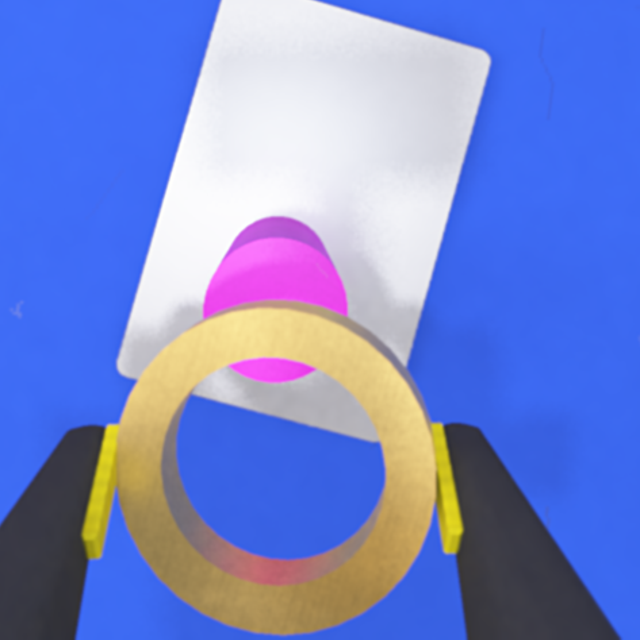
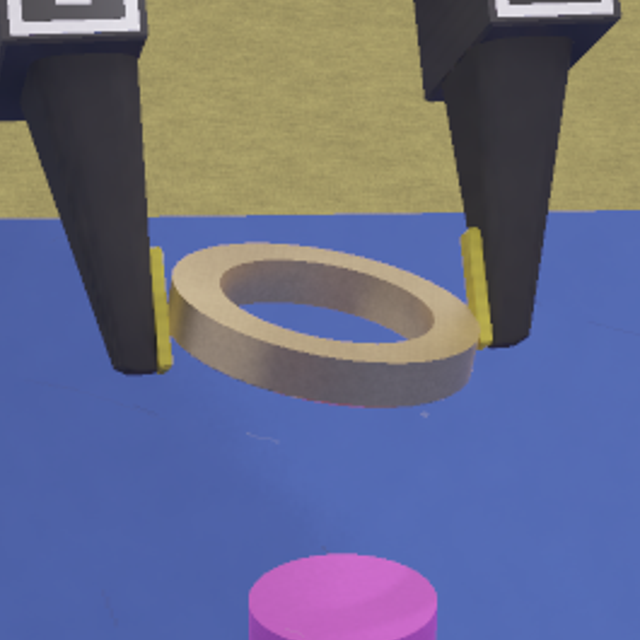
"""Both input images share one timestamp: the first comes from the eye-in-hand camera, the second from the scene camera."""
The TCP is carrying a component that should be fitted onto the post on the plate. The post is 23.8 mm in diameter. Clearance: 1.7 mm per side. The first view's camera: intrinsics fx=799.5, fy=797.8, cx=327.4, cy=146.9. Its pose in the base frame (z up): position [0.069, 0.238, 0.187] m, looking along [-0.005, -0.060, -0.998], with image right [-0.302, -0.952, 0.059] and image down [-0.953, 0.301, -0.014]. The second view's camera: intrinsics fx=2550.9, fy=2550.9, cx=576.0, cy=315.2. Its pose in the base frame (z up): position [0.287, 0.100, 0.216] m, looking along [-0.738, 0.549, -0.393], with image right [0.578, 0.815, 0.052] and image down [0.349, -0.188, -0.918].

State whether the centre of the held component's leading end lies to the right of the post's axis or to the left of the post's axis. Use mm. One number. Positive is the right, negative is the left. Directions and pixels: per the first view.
0.8
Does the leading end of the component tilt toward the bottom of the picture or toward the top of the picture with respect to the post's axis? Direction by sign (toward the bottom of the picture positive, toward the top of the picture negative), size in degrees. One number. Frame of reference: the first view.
-1
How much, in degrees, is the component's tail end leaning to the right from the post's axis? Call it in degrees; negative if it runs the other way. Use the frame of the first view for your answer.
-10
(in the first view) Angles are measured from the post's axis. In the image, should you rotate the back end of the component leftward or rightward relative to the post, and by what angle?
Rightward, 10°
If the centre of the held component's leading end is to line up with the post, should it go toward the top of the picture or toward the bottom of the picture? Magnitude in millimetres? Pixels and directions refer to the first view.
up, 12.3 mm
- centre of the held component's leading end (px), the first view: (280, 452)
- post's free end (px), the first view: (275, 310)
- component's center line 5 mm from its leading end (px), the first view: (273, 468)
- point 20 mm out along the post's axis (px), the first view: (274, 337)
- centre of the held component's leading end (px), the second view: (319, 344)
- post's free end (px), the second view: (343, 599)
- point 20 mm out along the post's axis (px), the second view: (345, 457)
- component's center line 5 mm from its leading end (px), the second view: (326, 307)
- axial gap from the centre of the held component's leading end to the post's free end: 29.9 mm
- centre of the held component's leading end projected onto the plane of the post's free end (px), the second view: (316, 554)
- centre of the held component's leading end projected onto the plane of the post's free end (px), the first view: (280, 385)
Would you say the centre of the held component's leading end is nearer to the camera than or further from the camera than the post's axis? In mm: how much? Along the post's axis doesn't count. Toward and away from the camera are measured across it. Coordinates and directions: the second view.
further, 11.8 mm
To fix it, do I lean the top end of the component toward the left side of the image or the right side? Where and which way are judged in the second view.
Left side
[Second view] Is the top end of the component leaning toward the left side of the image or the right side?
Right side
